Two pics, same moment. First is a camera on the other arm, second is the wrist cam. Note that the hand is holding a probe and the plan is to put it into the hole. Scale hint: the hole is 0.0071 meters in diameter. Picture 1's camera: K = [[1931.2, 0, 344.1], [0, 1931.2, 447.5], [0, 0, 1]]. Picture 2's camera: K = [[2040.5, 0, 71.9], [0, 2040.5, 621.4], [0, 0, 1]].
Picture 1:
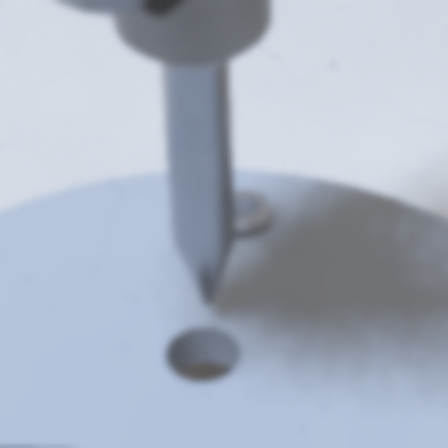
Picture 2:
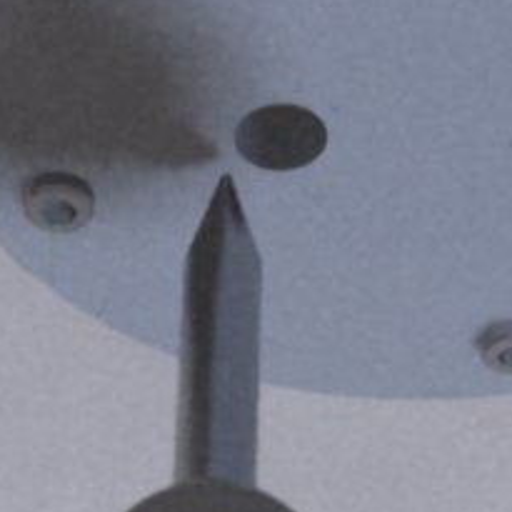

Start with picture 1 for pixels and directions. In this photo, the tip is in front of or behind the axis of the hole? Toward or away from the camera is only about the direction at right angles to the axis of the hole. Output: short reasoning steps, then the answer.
Picture 1: tip at (207, 303), hole at (203, 354)
Picture 2: tip at (226, 177), hole at (280, 137)
Let g be the gap along the axis, d the offset away from picture 1's camera, and s the offset to the right in picture 1
s ≈ 0.7 mm
In picture 1 it looks 4.8 mm out along the axis: 0.67 g + 0.74 d = 4.8
In picture 2 it looks -4.2 mm across the axis (right is positive): -0.82 d - 0.57 s = -4.2
Solving: g = 2.0 mm, d = 4.6 mm
Answer: behind
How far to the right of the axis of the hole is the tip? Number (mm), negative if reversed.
0.7
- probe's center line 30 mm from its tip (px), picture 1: (194, 48)
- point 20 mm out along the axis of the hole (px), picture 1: (192, 197)
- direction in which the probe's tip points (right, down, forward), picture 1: [-0.02, 0.64, 0.77]
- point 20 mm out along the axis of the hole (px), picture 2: (279, 342)
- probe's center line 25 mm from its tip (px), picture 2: (216, 439)
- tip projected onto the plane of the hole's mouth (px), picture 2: (226, 157)
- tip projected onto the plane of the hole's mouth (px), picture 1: (208, 318)
